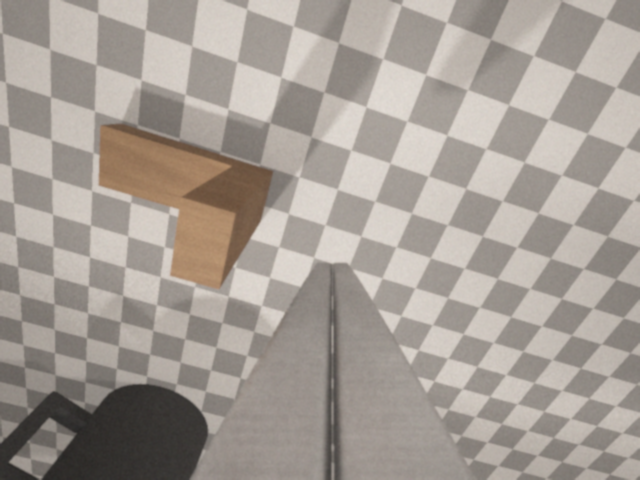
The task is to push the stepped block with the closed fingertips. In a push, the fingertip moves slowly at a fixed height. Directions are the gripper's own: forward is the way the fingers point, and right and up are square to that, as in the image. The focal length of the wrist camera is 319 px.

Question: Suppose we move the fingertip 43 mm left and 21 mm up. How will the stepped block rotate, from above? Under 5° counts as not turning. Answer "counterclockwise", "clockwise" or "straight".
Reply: counterclockwise
